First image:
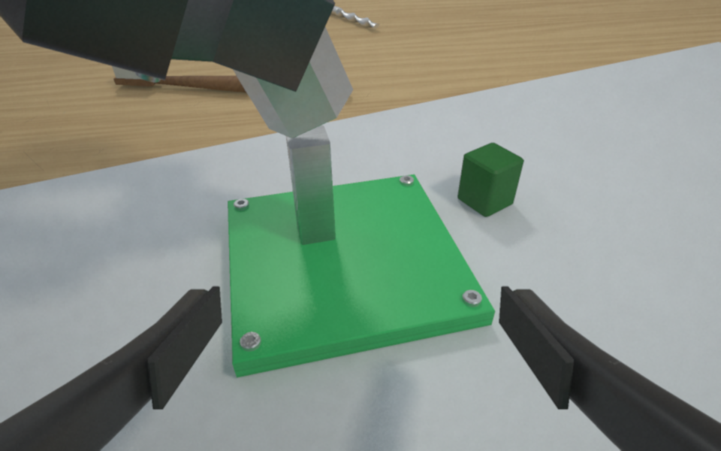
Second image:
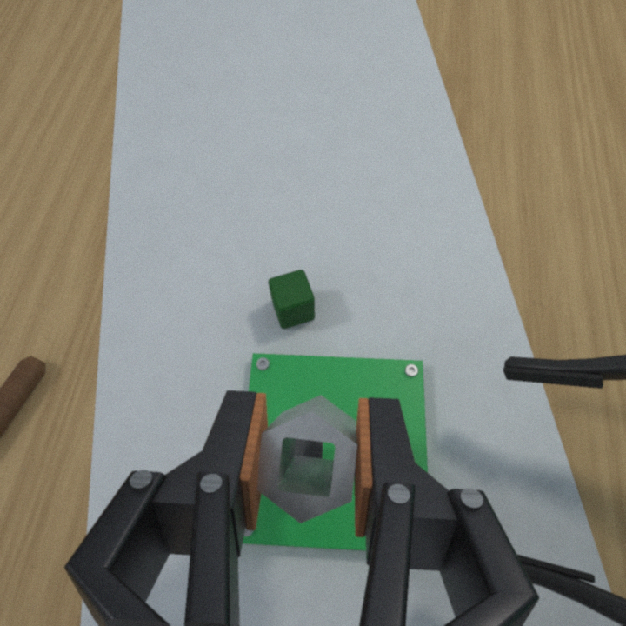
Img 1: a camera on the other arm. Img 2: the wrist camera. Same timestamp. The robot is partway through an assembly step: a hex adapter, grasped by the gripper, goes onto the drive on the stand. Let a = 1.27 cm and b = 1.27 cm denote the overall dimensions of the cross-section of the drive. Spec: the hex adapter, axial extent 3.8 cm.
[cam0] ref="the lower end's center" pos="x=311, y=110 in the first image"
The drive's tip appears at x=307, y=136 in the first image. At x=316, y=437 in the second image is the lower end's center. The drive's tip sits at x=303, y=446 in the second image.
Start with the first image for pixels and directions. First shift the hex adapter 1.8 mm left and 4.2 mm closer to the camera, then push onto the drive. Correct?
No. That move goes the wrong way. Swing the hex adapter's top 22° right, pivoting on its lower end. Turn it 4° counterclockwise, as seen from its top. Shift the hex adapter 1.8 mm left and 4.2 mm farther from the camera. Then push it straight on.
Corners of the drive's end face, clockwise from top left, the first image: x=284, y=129, x=323, y=124, x=330, y=144, x=289, y=149
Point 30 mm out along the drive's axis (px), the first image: x=298, y=38
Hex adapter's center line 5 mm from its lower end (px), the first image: x=303, y=95
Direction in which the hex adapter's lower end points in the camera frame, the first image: [0.37, 0.68, 0.63]
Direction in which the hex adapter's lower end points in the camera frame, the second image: [0.08, 0.06, 1.00]
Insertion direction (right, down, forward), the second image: [0.01, 0.42, 0.91]
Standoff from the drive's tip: 10.8 mm
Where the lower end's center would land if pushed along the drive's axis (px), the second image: x=316, y=443
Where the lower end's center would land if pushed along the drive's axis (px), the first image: x=313, y=142
